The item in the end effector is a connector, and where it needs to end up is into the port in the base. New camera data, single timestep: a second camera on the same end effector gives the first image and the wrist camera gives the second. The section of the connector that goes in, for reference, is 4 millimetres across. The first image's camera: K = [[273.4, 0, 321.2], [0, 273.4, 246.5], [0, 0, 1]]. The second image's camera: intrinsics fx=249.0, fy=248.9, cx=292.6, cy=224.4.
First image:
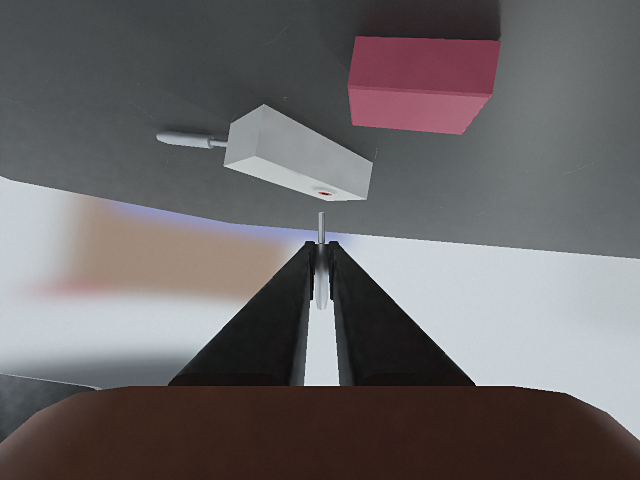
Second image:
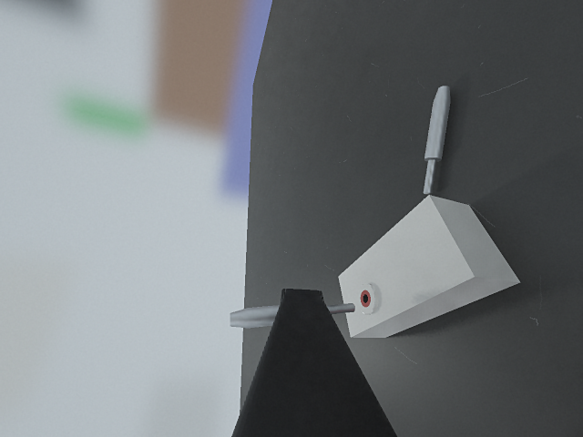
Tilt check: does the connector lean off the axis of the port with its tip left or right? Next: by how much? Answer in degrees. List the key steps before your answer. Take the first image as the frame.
Tip at (321, 212)
50 mm back along its center line: (321, 299)
If it were straight, that would be at (307, 298)
The difference has a component of 14.6 px right
At about 1.75 px/mm, that's 14.6 / 1.75 = 8.3 mm
Its tail end leans asin(8.3 / 50) = 10° that way, so its tip points left
=> 10 deg left

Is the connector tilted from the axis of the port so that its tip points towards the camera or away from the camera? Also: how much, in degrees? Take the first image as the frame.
1 deg towards

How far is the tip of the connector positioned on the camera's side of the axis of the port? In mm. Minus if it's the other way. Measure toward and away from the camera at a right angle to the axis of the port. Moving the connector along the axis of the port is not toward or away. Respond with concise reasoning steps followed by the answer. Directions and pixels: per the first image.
The first image: tip at (321, 212), port at (325, 193)
The second image: tip at (353, 307), port at (365, 298)
Let g be the gap along the axis, d the offset away from the first image's camera, and s the offset to the right in the first image
s ≈ -0.1 mm
In the first image it looks 10.5 mm out along the axis: 0.98 g + 0.2 d = 10.5
In the second image it looks 4.3 mm across the axis (down is positive): -0.45 d + 0.89 s = 4.3
Solving: g = 12.7 mm, d = -9.8 mm
=> 9.8
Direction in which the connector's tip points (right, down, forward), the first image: [0.00, -1.00, -0.02]
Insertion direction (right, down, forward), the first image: [0.17, -0.99, 0.01]
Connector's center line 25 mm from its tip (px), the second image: (302, 312)
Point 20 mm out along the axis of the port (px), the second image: (330, 296)
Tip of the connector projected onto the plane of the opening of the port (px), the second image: (376, 308)
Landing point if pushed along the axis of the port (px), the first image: (325, 190)

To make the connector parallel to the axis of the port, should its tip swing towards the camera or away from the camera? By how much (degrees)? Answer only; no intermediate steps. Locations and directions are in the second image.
6 deg away

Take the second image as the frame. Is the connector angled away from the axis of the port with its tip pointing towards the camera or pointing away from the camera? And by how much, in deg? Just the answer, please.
6 deg towards

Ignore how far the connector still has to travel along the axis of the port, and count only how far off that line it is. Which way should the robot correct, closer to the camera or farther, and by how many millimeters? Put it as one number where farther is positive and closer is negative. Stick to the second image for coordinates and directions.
+8.6 mm

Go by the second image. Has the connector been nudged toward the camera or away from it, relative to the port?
Toward it
